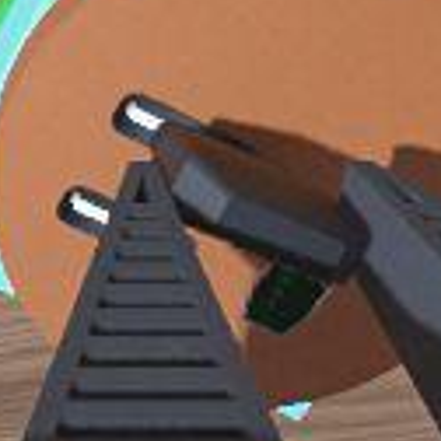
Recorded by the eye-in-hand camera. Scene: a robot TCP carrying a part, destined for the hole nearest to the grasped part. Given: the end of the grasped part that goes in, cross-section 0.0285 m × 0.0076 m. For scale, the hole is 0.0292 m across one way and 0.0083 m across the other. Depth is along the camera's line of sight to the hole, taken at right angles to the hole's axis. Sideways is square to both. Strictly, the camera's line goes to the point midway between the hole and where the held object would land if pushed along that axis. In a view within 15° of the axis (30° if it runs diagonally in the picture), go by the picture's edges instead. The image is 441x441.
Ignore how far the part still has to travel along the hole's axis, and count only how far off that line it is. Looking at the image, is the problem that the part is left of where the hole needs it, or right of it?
It's right of it.
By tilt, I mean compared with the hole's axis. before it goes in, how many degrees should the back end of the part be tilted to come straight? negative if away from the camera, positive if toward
-7°
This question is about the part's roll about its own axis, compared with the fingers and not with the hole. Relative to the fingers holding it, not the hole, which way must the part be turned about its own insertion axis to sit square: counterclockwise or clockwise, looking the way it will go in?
Counterclockwise
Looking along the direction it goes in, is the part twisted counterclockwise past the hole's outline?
Yes.
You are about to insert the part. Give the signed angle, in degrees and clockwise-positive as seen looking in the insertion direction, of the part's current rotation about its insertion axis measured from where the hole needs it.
-4°
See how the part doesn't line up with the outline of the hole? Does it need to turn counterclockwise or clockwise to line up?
clockwise
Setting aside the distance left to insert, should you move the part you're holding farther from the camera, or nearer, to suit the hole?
Nearer
